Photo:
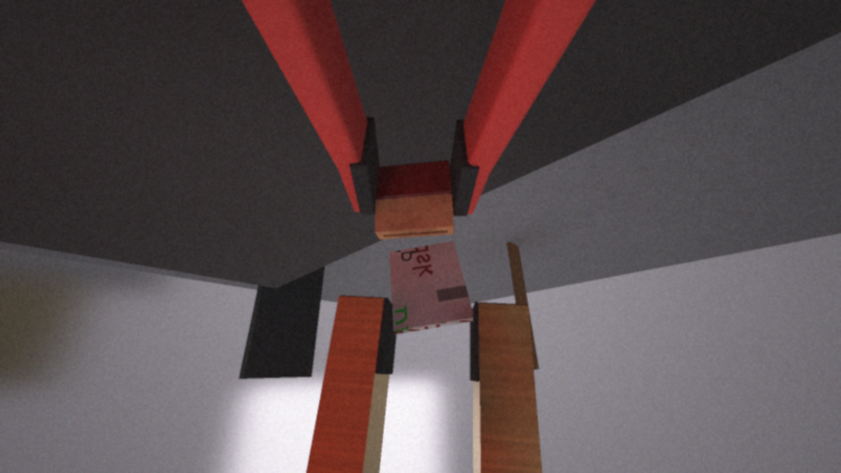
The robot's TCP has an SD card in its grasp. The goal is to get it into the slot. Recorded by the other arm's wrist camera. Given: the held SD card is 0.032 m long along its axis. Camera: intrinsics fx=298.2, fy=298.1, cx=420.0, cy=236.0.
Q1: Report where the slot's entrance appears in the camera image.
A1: [415, 233]
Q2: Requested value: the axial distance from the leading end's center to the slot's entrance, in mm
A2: 6 mm
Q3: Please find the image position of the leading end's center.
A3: [421, 247]
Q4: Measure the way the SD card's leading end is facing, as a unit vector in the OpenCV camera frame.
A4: [-0.11, -0.70, 0.71]
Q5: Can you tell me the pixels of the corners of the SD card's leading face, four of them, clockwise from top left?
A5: [389, 251], [453, 240], [453, 244], [390, 255]
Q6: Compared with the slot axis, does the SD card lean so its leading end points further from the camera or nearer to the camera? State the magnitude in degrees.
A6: further, 24°
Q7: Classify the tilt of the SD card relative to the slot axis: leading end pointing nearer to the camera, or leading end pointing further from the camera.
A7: further
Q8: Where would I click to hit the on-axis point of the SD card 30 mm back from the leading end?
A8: [433, 320]
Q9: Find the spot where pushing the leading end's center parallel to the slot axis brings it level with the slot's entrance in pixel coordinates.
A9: [421, 233]
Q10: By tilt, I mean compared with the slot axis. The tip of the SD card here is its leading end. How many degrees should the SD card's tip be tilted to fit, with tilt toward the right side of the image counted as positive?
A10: 5°
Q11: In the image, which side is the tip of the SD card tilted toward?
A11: Left
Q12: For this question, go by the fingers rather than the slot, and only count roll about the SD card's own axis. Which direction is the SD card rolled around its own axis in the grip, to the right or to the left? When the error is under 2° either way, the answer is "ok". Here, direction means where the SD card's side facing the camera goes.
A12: left
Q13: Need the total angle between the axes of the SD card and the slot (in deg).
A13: 24°
